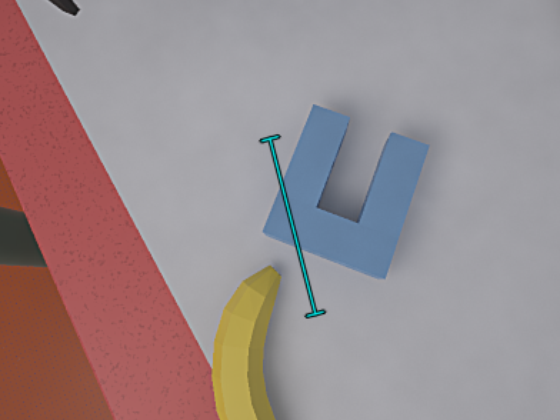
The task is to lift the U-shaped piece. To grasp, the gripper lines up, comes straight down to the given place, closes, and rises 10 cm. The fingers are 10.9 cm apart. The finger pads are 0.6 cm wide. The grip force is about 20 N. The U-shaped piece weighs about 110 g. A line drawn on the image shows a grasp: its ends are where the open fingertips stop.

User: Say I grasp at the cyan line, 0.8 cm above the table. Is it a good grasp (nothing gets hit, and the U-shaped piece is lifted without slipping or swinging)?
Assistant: No.
